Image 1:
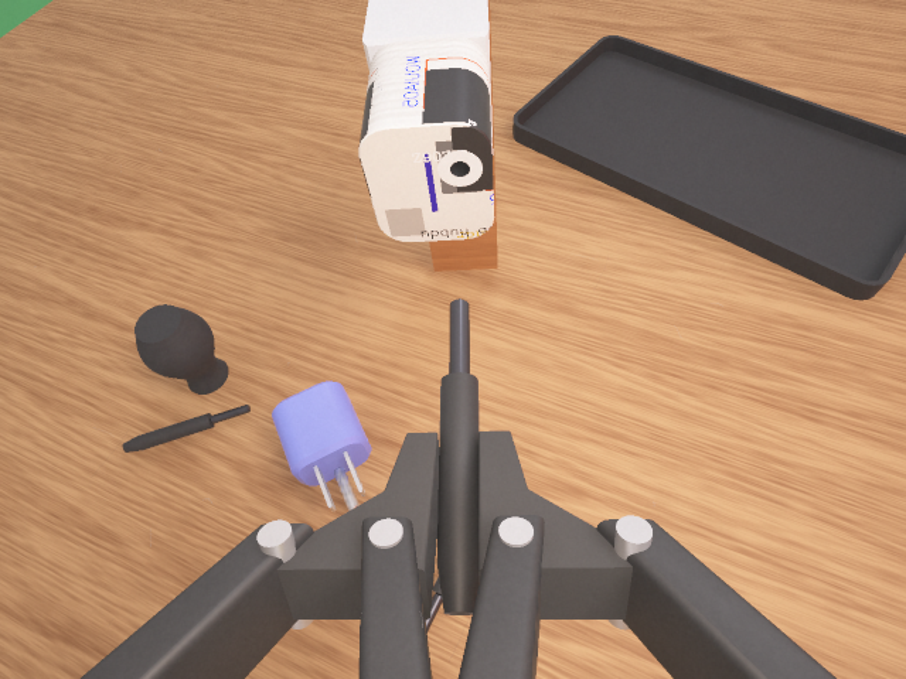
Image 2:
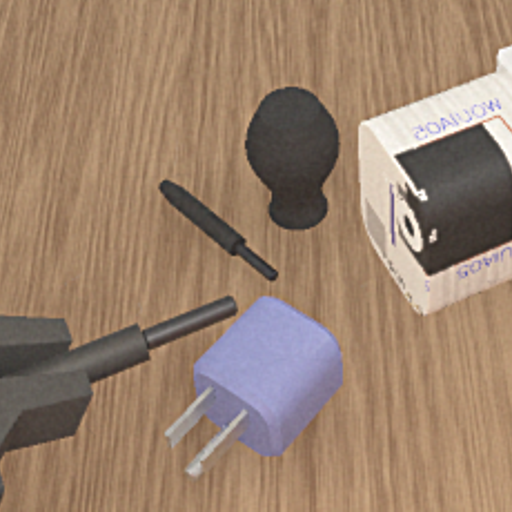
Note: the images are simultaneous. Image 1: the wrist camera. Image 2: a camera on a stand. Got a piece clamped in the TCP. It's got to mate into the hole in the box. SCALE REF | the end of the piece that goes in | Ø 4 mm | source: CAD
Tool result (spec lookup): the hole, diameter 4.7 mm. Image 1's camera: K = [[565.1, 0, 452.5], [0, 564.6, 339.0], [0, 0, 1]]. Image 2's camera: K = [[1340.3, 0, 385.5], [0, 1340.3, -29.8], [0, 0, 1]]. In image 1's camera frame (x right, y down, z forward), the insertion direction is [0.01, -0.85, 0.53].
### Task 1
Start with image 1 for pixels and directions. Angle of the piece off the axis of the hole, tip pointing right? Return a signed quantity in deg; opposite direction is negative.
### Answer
0
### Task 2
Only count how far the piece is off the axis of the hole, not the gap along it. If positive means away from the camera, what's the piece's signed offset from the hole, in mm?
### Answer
+2.5 mm
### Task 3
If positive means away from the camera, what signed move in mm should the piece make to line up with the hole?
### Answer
-2.5 mm
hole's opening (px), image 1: (460, 169)
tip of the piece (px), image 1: (459, 302)
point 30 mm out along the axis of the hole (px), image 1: (460, 269)
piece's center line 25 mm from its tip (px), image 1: (459, 415)
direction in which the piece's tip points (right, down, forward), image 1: [0.01, -0.85, 0.53]
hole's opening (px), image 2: (409, 225)
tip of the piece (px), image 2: (235, 304)
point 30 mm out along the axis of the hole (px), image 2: (267, 283)
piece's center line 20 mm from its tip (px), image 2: (132, 345)
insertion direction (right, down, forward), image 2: [0.89, -0.29, 0.34]
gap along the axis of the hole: 36.6 mm
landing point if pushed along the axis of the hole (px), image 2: (408, 233)
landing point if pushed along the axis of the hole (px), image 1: (459, 177)
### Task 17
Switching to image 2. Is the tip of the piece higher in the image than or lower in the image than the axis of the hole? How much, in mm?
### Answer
1.3 mm lower
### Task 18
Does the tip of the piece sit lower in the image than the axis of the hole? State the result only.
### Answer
yes
